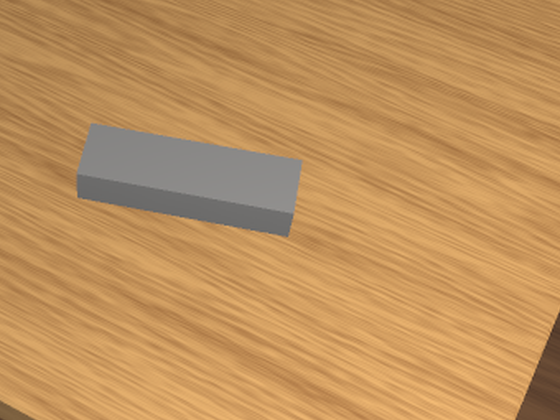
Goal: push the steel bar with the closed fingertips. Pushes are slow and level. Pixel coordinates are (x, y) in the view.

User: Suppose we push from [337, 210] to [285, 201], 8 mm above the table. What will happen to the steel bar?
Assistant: It slides along with almost no turn.
